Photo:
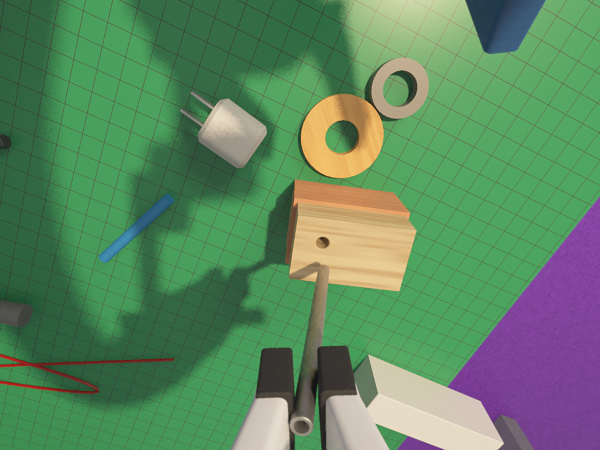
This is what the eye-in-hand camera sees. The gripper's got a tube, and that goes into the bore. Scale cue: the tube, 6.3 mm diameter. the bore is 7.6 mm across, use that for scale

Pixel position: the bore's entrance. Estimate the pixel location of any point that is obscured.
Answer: [322, 243]

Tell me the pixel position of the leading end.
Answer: [323, 269]

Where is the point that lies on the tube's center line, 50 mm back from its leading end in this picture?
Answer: [317, 315]

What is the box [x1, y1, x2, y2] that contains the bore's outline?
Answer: [315, 237, 329, 249]

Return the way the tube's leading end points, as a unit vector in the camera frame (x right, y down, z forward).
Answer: [0.12, -0.27, 0.96]

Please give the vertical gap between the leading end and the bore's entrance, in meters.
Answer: 0.011 m

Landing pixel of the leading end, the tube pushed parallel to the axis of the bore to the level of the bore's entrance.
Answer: [322, 260]

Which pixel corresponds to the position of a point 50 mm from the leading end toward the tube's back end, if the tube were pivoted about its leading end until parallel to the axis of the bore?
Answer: [332, 328]

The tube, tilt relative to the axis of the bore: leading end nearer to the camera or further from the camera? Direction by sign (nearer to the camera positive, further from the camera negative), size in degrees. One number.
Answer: -8

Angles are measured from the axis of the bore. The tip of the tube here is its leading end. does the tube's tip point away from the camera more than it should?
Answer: yes

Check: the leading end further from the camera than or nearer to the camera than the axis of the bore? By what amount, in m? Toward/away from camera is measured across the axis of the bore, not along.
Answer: Further, 0.011 m

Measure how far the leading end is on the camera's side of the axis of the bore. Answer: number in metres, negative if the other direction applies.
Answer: -0.011

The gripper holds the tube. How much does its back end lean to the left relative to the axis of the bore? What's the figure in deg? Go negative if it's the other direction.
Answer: 6

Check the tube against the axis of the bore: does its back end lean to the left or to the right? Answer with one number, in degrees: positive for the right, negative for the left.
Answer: -6
